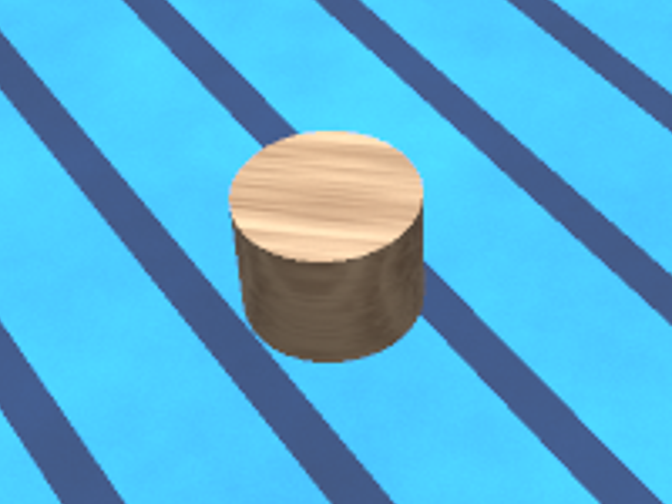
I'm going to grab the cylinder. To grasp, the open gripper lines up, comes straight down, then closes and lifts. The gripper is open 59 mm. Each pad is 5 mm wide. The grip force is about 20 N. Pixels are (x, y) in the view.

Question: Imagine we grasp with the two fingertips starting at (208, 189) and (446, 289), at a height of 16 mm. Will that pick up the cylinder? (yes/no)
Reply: yes
